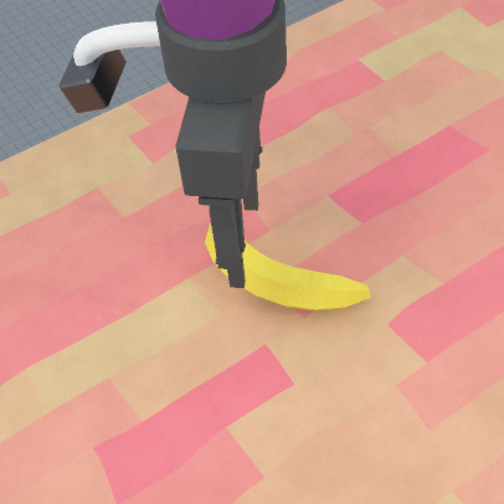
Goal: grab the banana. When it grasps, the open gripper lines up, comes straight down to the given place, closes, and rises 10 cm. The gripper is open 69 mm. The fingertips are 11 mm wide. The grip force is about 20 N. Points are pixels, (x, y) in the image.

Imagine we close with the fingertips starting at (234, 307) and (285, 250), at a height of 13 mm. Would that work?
Yes
